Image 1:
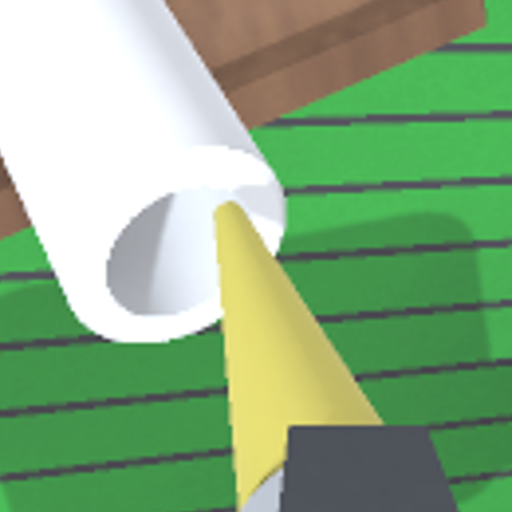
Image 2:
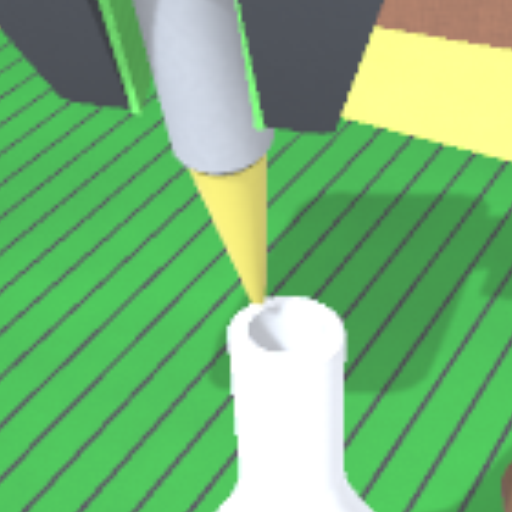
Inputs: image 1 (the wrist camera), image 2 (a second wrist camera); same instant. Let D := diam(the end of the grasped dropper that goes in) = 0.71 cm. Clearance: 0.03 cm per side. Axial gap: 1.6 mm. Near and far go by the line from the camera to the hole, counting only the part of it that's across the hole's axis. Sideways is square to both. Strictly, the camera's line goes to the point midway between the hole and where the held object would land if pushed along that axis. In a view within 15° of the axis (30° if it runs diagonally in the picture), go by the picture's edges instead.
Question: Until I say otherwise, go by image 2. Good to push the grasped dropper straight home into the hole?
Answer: No. Tilt the grasped dropper's rear end 6 deg right and 9 deg away from the camera, pivoting on its tip. Move the grasped dropper 2.5 mm right and 2.4 mm towards the camera. Then guide it straight in.
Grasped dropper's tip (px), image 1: (228, 214)
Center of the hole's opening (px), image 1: (181, 252)
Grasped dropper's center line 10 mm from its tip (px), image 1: (281, 369)
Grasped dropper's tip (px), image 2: (258, 300)
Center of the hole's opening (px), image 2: (286, 328)
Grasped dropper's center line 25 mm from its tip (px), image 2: (207, 69)
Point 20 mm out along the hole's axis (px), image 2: (279, 133)
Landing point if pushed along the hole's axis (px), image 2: (259, 314)
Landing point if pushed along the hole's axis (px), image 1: (215, 191)
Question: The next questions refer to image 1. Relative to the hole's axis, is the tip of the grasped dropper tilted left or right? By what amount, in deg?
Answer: Right, 8 deg
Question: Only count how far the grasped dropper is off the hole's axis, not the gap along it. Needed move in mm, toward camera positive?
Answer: -2.2 mm
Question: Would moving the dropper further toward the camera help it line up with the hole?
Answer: No
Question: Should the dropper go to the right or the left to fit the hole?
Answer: It should go to the left.
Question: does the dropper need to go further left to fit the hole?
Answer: yes
